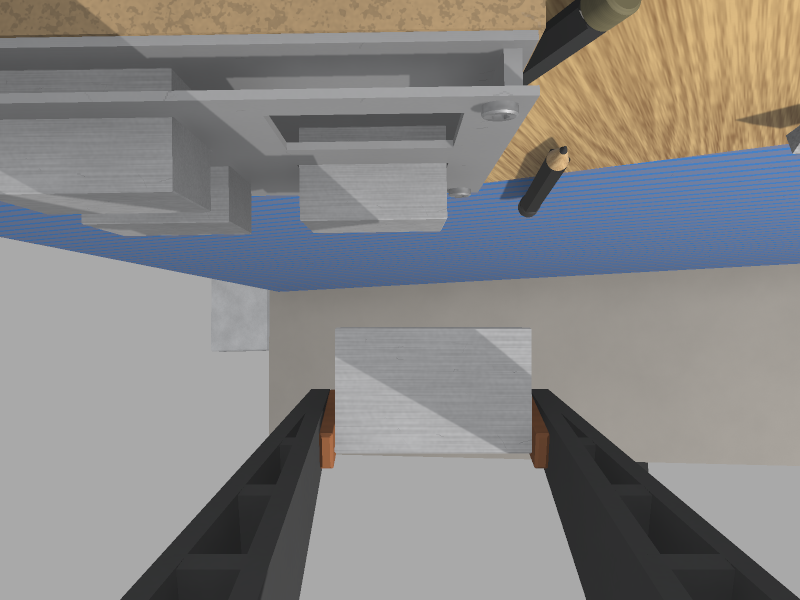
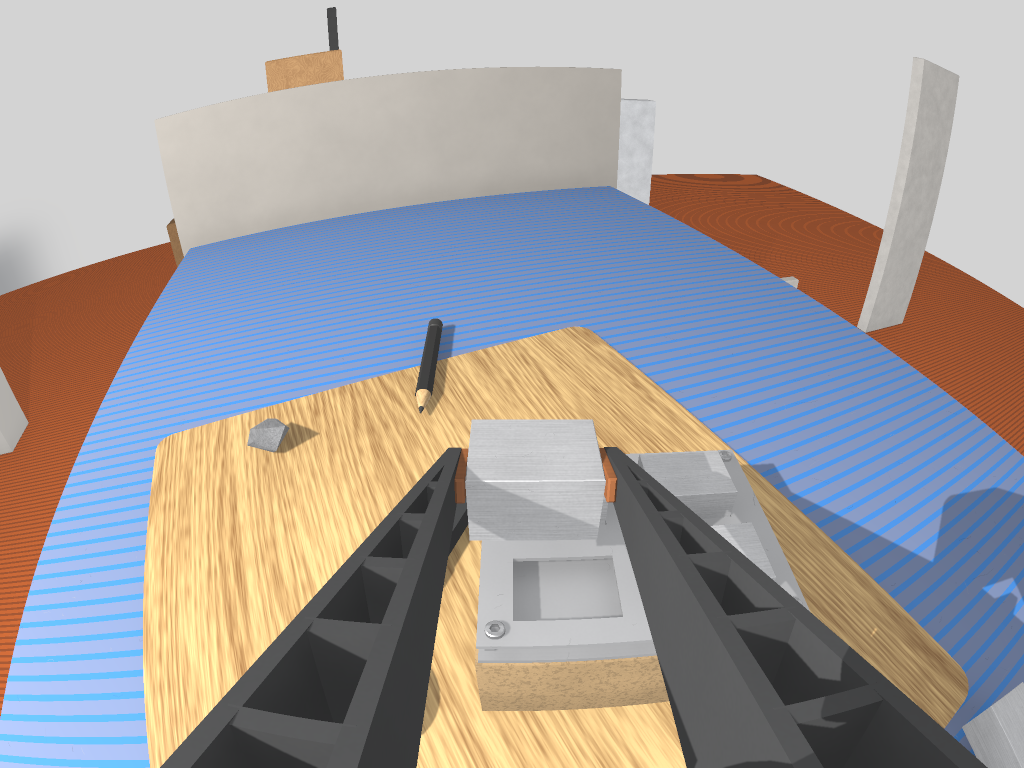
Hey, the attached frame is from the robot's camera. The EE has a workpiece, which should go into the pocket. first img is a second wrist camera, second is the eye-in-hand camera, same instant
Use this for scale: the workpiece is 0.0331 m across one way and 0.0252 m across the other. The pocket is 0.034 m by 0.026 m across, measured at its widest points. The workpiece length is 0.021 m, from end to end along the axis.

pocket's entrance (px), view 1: (367, 133)
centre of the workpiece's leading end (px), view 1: (430, 327)
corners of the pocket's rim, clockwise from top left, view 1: (263, 115), (464, 112), (453, 147), (286, 150)
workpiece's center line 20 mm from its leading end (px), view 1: (430, 435)
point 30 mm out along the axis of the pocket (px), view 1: (369, 294)
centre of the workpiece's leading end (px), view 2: (532, 507)
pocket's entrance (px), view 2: (565, 587)
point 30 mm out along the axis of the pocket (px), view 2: (571, 523)
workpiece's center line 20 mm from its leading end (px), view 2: (534, 451)
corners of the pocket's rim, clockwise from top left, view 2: (513, 558), (612, 555), (623, 616), (513, 621)
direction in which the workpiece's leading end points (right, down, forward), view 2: [0.00, 0.85, 0.52]
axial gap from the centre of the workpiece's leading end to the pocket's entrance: 36 mm
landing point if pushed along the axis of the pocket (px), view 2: (531, 587)
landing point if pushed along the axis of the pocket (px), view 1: (427, 132)
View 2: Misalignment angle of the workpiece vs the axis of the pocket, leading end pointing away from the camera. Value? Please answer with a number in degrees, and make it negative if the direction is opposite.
1
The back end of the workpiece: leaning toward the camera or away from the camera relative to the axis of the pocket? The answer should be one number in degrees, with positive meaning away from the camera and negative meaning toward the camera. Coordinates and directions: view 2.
-1
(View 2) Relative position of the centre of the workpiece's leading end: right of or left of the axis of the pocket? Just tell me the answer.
left
